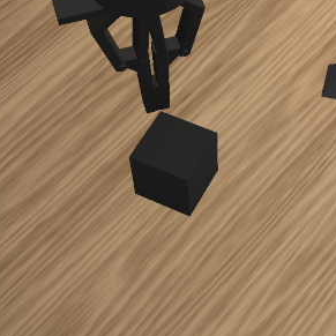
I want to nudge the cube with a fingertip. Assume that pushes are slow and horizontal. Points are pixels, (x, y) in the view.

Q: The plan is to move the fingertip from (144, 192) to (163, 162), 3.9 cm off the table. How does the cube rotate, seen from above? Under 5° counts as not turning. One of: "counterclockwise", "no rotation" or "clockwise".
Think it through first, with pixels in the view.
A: In the view, it goes mostly up.
The center of mass is at (175, 163). Projected to the push's height, it's at (174, 149).
The push's line passes through the center of mass.
Pushing up, through the center of mass, slides it with almost no turn.
Answer: no rotation
